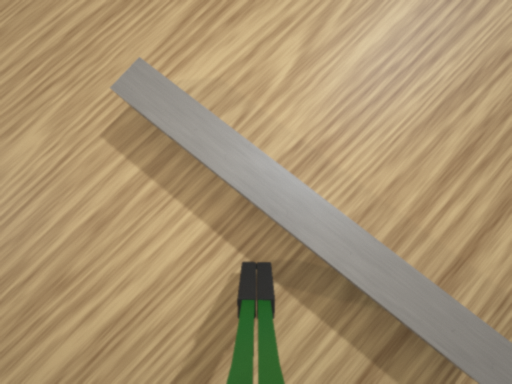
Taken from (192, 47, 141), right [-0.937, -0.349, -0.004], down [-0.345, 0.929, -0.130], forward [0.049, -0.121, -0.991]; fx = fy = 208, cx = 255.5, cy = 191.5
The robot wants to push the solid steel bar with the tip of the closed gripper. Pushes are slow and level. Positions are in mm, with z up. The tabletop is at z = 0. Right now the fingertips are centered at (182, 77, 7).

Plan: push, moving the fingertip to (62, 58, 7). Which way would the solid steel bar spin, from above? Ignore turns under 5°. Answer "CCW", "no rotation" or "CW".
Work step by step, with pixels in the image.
The push goes from (256, 270) to (451, 311).
In the image, it goes mostly right.
The center of mass is at (297, 211).
The push's line passes below the center of mass.
Pushing right, below the center of mass, turns it counterclockwise.
Answer: CCW
